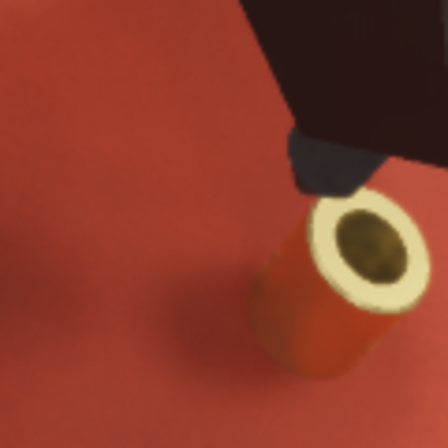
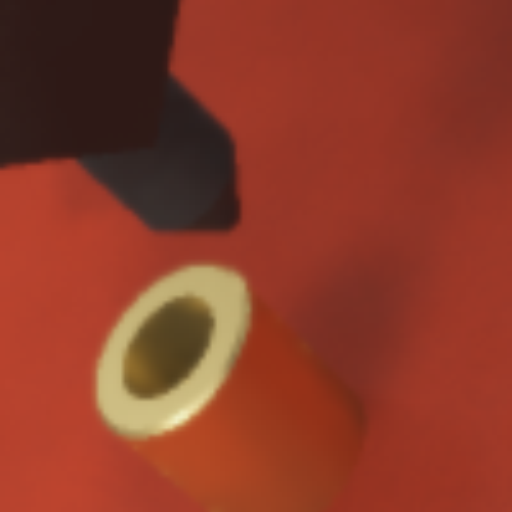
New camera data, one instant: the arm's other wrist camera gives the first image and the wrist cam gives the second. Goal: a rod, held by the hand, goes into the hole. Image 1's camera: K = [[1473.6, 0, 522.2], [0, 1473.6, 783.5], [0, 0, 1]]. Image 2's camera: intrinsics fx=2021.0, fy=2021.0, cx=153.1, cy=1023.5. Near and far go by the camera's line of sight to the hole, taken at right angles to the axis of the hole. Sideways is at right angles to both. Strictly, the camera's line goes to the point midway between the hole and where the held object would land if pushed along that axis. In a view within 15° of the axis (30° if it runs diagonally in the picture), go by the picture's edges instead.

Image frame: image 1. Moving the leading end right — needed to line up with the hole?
yes
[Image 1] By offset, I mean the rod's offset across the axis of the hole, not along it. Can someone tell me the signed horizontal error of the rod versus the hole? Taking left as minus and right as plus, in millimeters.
-8 mm
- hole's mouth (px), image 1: [372, 247]
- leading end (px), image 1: [302, 187]
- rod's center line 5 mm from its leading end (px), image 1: [327, 157]
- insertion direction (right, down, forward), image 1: [-0.54, 0.23, 0.81]
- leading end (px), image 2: [231, 221]
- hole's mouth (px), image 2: [167, 347]
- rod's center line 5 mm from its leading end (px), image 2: [185, 177]
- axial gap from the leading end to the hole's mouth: 3 mm
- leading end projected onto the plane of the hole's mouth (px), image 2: [256, 247]
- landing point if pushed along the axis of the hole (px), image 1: [289, 204]
